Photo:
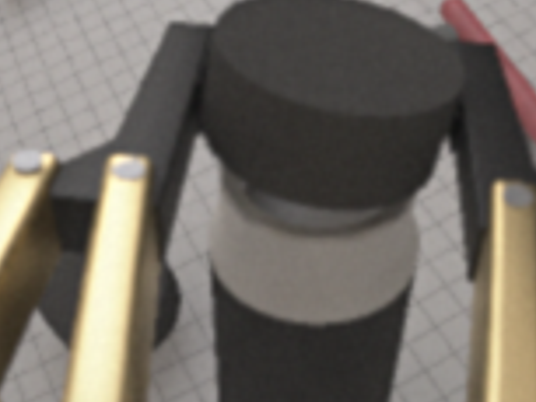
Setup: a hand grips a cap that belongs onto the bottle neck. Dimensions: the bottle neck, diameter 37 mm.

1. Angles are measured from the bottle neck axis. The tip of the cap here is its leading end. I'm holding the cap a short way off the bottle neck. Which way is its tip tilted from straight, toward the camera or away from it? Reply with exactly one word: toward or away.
toward
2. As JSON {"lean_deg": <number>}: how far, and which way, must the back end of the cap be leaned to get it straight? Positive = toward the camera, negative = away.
{"lean_deg": 5.2}
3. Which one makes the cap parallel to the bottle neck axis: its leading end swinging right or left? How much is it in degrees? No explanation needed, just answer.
Right, 7.5°
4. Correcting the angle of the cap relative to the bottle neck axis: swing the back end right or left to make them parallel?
Left
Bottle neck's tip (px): (318, 169)
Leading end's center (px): (320, 136)
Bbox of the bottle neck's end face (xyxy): [222, 112, 414, 237]
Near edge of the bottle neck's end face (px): (314, 237)
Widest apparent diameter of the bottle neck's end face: 192 px
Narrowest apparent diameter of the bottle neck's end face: 124 px
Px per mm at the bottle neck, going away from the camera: 3.5
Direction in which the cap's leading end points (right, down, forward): [-0.17, 0.87, 0.47]
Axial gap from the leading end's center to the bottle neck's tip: 10.0 mm
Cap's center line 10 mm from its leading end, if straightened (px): (323, 89)
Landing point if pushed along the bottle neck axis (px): (317, 178)
